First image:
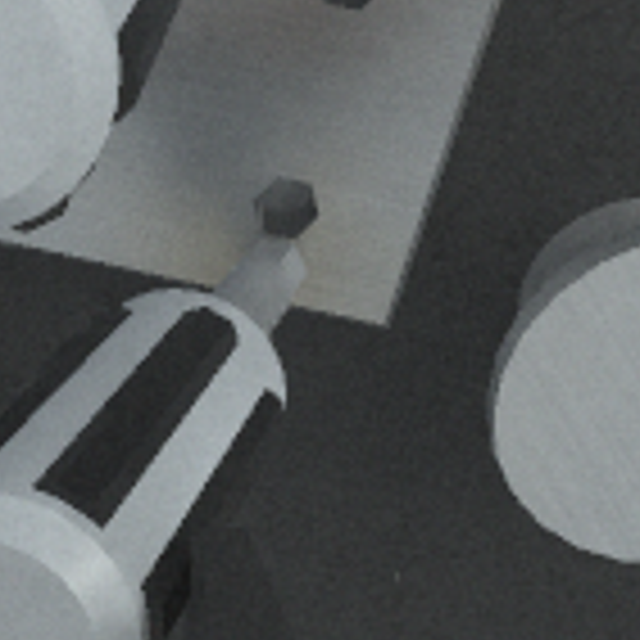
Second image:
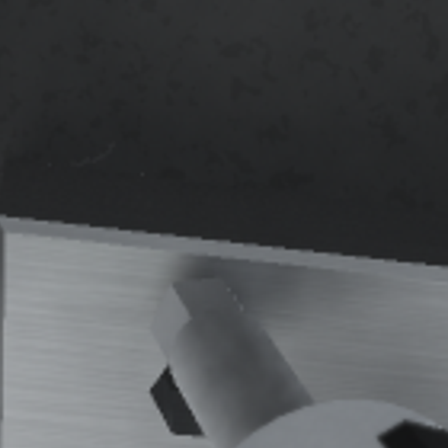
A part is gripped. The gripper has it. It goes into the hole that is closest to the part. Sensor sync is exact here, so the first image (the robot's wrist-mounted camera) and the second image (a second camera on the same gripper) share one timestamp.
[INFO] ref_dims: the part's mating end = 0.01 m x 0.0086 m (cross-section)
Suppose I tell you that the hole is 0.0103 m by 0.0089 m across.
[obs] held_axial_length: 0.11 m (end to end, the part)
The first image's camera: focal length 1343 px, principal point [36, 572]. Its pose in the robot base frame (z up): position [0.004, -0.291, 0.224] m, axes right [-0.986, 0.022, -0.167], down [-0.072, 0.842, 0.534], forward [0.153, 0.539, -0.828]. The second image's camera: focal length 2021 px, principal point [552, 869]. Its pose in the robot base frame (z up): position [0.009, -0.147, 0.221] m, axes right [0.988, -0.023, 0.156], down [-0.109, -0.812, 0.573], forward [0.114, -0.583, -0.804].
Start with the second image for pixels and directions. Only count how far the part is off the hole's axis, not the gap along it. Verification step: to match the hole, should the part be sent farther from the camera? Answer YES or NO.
YES
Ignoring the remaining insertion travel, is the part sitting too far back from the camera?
No.
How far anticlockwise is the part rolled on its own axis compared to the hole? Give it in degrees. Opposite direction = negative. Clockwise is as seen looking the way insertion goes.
9
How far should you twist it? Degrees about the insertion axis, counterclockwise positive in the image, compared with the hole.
-9
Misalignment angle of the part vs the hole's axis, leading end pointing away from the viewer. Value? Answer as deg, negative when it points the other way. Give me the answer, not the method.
-1
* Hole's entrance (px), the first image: [285, 208]
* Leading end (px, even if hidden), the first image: [275, 267]
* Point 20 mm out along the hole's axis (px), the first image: [284, 252]
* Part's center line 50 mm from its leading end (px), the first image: [184, 386]
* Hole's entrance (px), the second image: [199, 395]
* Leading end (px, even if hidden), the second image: [197, 320]
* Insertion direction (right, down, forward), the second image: [-0.16, -0.57, 0.80]
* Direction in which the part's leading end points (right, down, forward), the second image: [-0.36, -0.57, 0.74]
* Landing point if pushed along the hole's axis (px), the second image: [197, 313]
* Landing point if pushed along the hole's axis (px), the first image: [276, 263]
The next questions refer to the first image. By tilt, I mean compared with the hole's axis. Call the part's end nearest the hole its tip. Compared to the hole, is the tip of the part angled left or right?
Right.
